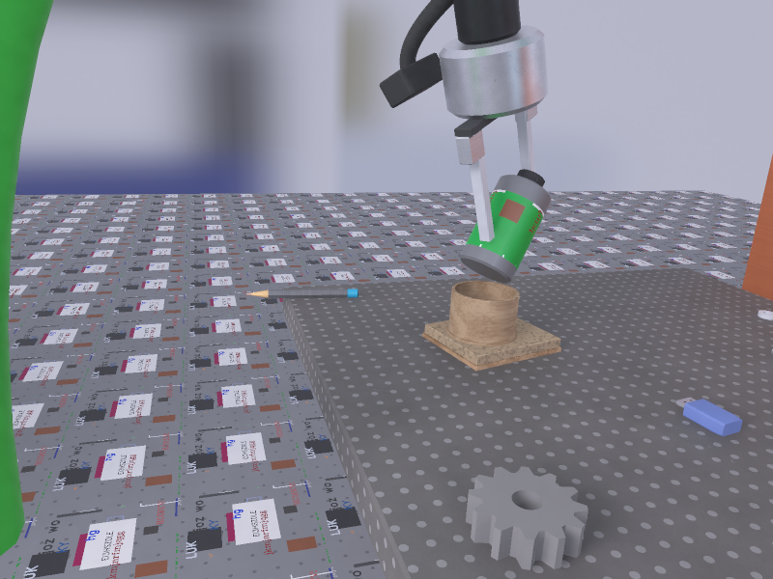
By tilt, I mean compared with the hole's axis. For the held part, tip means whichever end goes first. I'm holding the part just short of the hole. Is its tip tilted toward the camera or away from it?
Toward the camera.

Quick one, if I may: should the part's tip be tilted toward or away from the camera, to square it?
Away

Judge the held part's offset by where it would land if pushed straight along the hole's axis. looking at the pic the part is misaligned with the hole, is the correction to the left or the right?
to the right

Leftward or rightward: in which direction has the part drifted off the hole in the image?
Leftward

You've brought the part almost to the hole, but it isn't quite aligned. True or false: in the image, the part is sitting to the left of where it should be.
True

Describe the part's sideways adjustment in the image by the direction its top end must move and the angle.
Left, 21°

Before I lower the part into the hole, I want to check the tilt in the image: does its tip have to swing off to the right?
Yes
